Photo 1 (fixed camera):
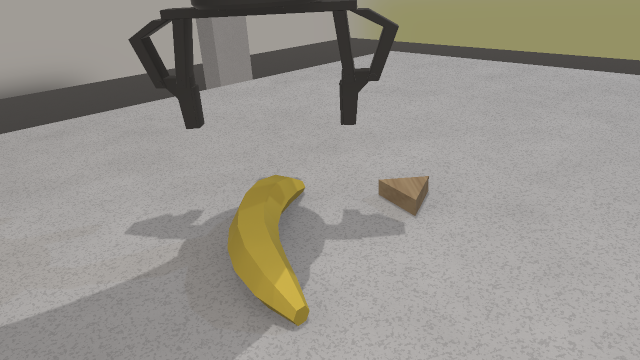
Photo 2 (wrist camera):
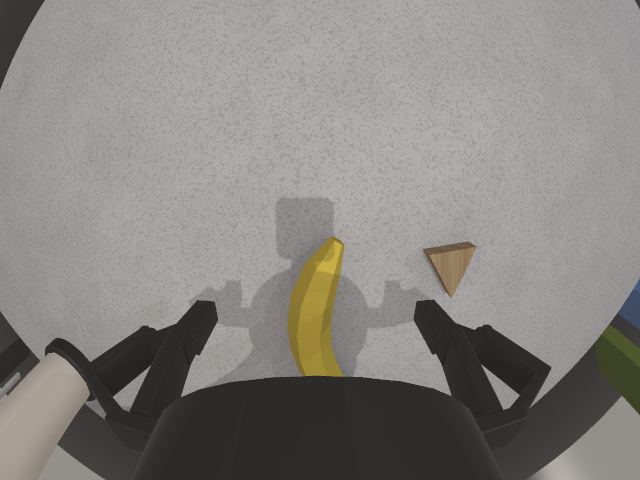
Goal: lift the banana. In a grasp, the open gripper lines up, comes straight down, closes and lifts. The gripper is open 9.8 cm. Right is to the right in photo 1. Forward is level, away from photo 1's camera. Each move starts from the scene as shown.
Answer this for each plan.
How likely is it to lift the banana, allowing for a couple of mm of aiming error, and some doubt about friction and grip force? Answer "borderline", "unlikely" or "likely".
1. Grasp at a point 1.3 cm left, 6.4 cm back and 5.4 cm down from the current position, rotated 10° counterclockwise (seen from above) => likely
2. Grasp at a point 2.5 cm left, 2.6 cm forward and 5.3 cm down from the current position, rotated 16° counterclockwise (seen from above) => unlikely
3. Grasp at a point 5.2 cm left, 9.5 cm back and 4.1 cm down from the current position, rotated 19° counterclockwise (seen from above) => unlikely
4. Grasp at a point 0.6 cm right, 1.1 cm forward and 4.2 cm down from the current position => unlikely
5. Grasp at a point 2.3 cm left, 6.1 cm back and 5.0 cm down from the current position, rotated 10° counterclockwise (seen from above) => likely
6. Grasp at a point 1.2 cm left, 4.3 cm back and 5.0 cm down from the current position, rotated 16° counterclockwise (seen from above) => likely
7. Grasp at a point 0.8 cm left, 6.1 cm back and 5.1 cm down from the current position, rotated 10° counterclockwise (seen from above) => likely
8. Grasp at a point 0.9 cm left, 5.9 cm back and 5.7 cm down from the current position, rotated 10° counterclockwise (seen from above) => likely
